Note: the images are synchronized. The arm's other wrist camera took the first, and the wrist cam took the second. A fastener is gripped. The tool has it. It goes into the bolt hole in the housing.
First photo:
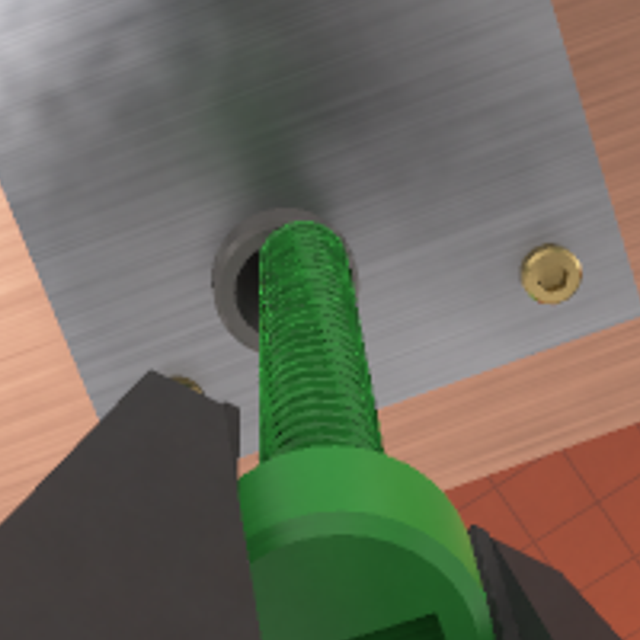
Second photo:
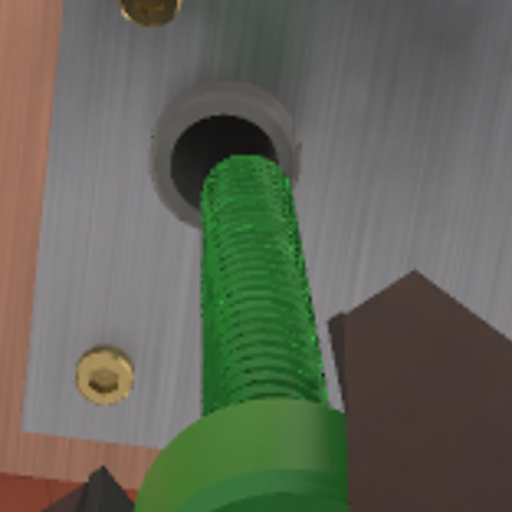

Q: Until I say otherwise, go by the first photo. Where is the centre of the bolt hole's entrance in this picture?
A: (287, 290)
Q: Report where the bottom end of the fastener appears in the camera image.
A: (303, 261)
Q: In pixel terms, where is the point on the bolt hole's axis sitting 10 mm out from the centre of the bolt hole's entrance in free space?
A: (301, 347)
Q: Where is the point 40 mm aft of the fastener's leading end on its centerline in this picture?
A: (332, 581)
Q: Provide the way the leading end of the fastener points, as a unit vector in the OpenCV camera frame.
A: [0.00, -0.25, 0.97]
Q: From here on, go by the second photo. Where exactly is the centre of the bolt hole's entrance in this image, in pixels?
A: (224, 166)
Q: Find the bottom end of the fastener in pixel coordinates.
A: (246, 196)
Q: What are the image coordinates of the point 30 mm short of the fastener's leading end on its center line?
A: (266, 415)
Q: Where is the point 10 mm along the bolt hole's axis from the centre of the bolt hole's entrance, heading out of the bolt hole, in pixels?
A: (221, 229)
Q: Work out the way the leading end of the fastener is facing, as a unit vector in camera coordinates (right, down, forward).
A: [0.00, -0.25, 0.97]
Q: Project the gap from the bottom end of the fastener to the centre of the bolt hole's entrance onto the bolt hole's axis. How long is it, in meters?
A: 0.000 m
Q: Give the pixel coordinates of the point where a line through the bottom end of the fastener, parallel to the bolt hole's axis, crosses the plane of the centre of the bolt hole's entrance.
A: (246, 194)
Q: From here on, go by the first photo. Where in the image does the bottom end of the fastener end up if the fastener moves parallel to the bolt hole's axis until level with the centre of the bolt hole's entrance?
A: (303, 259)
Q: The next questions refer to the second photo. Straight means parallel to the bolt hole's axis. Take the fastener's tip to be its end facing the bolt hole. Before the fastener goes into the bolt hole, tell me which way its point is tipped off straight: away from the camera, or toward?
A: Away
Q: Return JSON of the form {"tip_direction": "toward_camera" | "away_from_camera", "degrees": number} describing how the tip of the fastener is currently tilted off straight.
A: {"tip_direction": "away_from_camera", "degrees": 3}
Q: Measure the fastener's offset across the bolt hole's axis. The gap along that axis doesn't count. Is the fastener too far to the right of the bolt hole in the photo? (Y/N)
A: Y
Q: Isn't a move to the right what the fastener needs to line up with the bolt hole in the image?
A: No
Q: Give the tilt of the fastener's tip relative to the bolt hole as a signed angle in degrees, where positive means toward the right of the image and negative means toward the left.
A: -2°
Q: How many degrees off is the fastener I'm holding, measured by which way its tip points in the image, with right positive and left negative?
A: -2°
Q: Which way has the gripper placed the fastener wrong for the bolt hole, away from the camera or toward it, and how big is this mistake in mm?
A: Away from the camera, 2 mm.
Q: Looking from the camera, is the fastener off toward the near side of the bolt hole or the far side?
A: Far side
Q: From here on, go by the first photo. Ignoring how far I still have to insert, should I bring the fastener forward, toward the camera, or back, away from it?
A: I should bring it back.
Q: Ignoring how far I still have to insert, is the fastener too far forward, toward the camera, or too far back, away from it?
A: It's too far forward.
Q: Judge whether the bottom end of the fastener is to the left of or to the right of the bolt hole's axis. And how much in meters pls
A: Right, 0.002 m
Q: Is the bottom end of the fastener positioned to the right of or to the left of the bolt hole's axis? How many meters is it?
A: Right, 0.002 m
